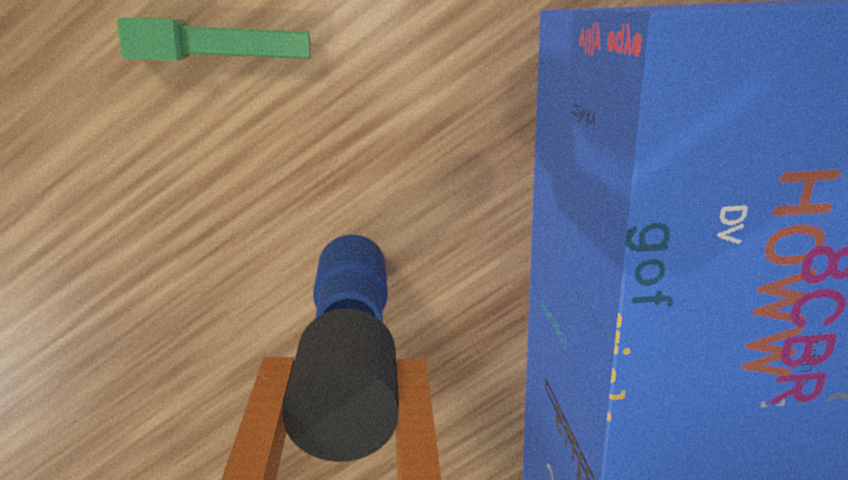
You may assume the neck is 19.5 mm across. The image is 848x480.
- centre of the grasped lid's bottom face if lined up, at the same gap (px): (346,368)
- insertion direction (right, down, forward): [-0.09, -0.37, 0.92]
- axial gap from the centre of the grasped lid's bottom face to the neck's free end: 22.5 mm
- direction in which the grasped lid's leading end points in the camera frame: [-0.07, -0.36, 0.93]
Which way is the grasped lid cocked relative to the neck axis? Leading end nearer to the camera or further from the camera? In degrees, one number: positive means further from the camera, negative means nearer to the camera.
1
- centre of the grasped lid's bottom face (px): (347,351)
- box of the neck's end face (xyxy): [314, 293, 382, 352]
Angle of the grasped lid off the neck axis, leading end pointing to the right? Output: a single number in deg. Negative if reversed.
1
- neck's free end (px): (349,323)
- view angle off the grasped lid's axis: 32 degrees
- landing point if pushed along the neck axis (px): (349,307)
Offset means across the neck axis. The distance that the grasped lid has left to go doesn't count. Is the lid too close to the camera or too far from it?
Too close
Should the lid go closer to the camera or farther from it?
Farther
